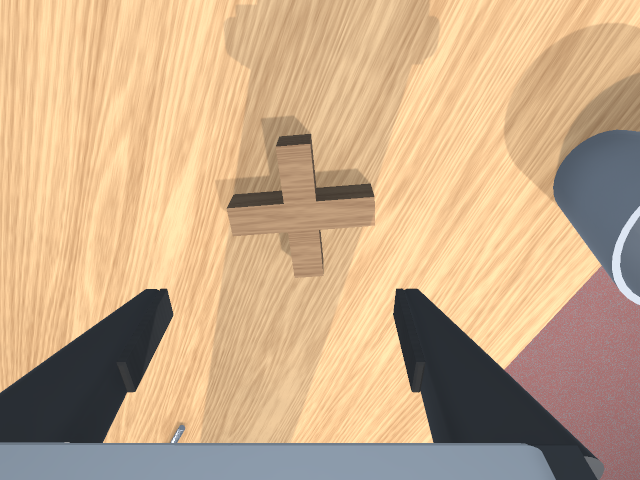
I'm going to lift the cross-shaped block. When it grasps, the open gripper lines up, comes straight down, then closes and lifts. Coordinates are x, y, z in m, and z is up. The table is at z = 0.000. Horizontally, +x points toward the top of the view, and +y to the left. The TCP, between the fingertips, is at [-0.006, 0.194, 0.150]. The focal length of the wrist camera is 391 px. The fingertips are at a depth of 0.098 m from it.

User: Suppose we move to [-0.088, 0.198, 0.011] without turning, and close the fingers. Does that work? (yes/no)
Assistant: yes
